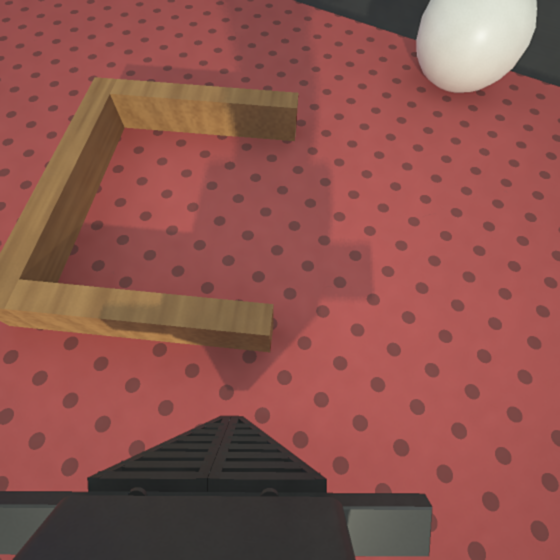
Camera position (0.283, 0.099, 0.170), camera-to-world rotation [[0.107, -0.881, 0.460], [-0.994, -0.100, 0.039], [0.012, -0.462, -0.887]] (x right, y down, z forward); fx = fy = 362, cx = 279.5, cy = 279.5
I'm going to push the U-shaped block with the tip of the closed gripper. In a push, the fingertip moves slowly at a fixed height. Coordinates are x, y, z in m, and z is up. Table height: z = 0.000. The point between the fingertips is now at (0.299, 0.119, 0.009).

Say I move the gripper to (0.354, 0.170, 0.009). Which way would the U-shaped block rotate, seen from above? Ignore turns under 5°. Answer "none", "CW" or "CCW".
none
